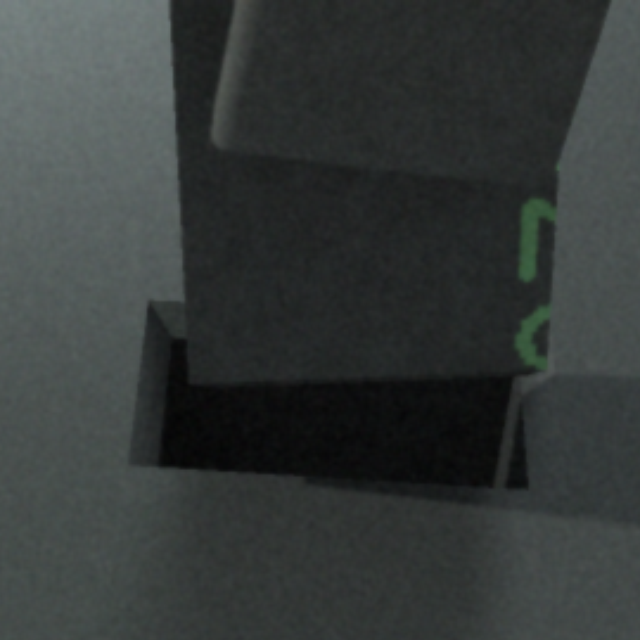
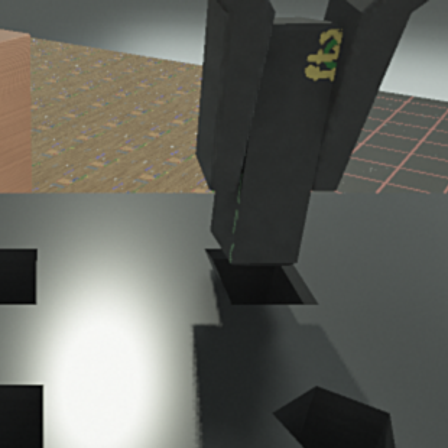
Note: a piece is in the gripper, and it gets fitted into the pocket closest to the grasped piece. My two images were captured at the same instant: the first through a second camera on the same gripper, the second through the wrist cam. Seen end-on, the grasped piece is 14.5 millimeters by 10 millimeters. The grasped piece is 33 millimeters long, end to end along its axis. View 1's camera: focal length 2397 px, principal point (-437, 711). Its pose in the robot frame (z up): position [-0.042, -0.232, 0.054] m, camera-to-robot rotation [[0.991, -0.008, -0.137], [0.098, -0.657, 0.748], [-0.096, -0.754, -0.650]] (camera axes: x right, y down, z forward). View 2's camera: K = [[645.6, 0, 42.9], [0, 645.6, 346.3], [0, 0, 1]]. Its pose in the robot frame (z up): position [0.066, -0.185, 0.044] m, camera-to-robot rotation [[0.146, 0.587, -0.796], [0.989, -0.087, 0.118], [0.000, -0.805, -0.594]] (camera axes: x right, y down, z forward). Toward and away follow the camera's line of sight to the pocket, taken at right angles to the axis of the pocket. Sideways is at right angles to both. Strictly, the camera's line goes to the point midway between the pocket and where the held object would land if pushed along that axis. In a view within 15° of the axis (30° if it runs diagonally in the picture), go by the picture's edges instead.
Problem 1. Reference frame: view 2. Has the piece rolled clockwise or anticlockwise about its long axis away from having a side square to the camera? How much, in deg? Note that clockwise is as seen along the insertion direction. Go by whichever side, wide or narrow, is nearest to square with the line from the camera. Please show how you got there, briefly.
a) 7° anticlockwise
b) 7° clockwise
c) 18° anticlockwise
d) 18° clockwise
Across its lower end, its midline runs from (224, 250) to (276, 250)
Square to the camera, that would run from (223, 247) to (277, 253)
So it's rolled about 18° anticlockwise
=> c
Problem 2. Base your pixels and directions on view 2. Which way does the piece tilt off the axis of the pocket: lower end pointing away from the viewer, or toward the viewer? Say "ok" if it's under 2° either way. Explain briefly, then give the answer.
If it were straight, the piece would be seen about 63° from end-on
It's seen about 69° from end-on
Its rear end leans 69 - 63 = 6° away from the viewer, so its lower end points toward the viewer
=> toward
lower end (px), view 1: (364, 328)
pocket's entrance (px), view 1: (344, 390)
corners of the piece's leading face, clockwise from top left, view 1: (217, 284), (516, 269), (525, 375), (208, 388)
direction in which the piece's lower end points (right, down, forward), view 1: [0.21, 0.75, 0.63]
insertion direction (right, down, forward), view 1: [0.10, 0.75, 0.65]
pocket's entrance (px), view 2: (257, 274)
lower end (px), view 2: (250, 250)
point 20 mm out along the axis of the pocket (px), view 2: (284, 157)
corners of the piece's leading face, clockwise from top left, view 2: (215, 236), (264, 236), (289, 265), (234, 266)
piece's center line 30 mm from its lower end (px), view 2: (281, 47)
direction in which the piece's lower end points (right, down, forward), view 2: [0.01, 0.87, 0.50]
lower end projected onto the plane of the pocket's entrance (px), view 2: (244, 275)
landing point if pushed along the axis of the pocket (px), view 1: (351, 417)
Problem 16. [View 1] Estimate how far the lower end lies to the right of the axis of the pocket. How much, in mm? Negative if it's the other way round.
0.5
